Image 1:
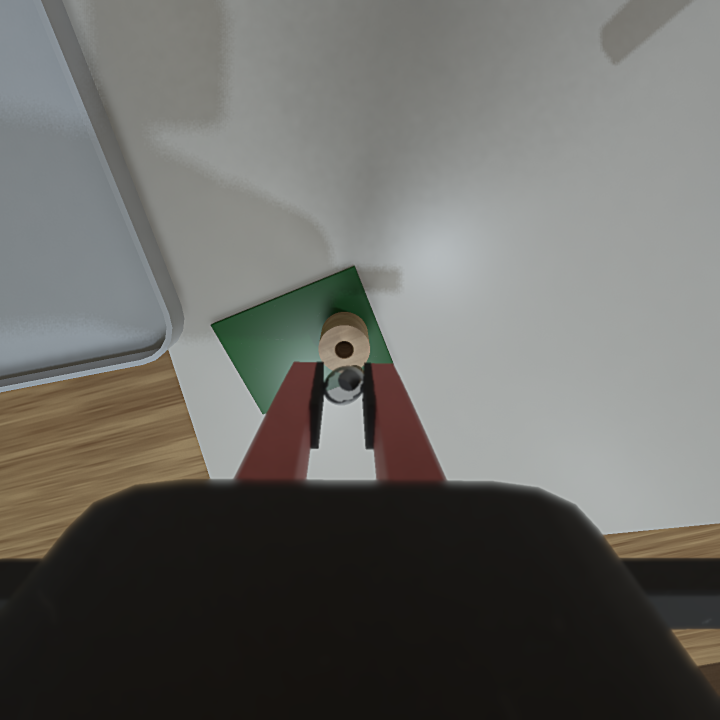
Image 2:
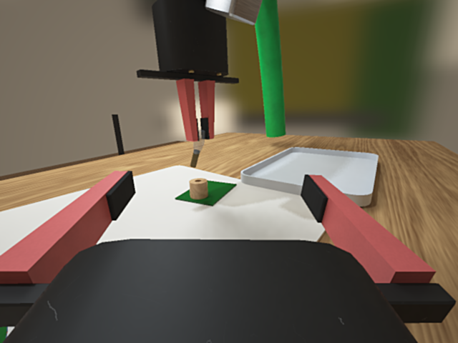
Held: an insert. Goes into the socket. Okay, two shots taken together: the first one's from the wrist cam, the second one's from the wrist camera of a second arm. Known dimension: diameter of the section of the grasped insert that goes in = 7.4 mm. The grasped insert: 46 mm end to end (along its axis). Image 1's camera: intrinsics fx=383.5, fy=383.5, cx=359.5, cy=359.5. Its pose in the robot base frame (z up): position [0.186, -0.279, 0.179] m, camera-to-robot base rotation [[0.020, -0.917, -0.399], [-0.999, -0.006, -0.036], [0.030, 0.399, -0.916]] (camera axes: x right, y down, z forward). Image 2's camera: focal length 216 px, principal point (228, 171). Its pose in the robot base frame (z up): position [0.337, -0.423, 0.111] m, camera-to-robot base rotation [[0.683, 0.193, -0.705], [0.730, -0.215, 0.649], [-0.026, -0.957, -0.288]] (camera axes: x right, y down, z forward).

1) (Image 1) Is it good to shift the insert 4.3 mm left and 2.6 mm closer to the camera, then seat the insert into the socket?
Not yet. Swing the insert's back end 6° right and 20° farther from the camera, pivoting on its tip. Then make that move, and push it straight in.
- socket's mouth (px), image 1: (344, 349)
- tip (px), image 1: (354, 374)
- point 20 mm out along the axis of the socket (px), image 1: (343, 369)
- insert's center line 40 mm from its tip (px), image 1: (341, 388)
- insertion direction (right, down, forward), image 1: [-0.03, -0.40, 0.92]
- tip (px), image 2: (192, 166)
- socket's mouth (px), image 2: (198, 180)
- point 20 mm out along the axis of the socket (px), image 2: (197, 165)
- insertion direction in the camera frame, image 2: [0.03, 0.96, 0.29]
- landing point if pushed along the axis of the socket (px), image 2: (194, 181)
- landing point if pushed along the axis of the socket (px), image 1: (354, 355)
